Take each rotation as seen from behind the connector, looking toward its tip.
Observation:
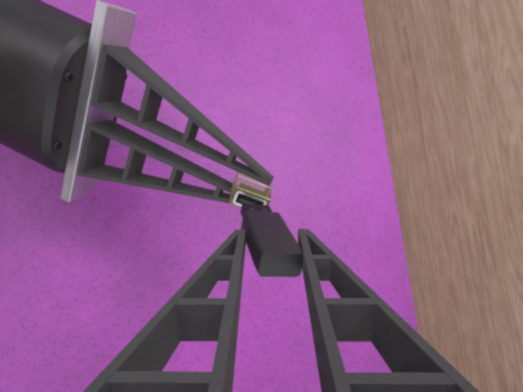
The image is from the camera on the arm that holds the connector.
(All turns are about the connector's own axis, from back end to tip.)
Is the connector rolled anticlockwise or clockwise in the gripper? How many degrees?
clockwise, 10.0 deg
